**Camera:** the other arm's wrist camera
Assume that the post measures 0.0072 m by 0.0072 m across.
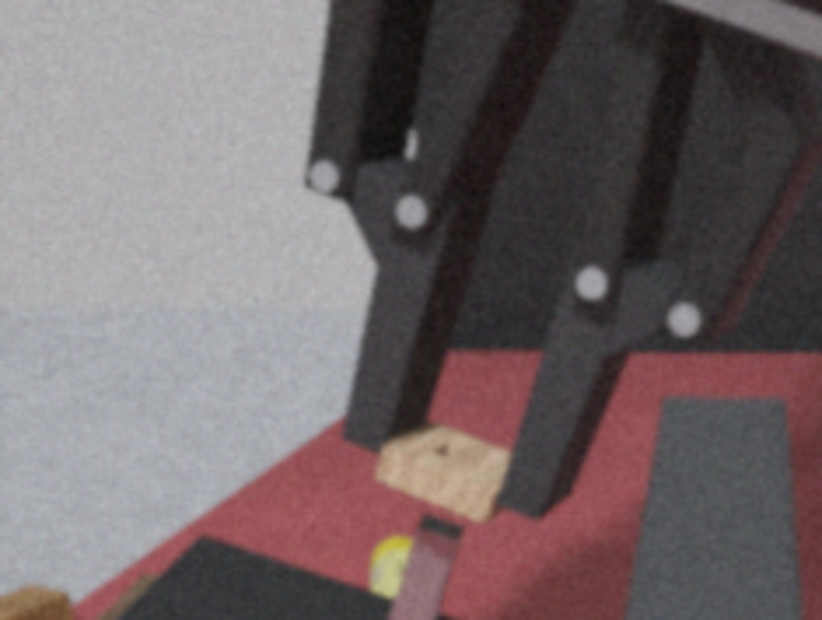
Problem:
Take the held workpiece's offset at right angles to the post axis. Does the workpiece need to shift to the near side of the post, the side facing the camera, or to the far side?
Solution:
far
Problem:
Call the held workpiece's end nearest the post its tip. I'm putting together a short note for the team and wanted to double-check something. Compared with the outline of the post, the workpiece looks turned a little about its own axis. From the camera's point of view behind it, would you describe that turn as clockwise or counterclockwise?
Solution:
Clockwise
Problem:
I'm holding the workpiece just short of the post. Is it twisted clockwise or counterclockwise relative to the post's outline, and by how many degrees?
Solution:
Clockwise, 10.9 degrees.
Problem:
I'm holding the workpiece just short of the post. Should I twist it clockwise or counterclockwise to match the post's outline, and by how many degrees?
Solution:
Counterclockwise, 10.9 degrees.
